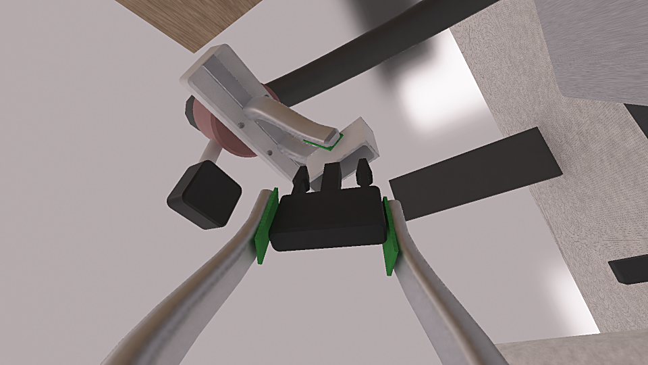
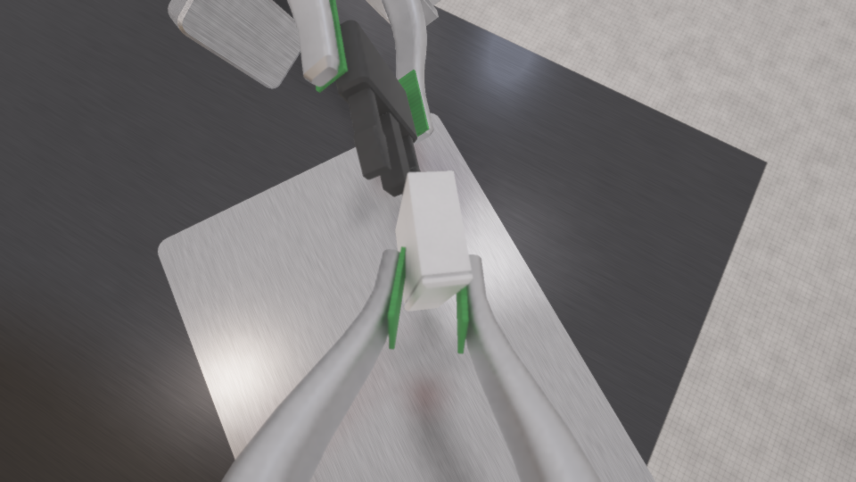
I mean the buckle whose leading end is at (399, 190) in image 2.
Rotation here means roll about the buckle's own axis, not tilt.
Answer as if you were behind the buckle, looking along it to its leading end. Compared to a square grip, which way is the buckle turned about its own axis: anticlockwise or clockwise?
anticlockwise

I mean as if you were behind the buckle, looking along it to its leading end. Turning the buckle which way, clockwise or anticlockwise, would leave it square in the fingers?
clockwise

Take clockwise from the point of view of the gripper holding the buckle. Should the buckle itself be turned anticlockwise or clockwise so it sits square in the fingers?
clockwise
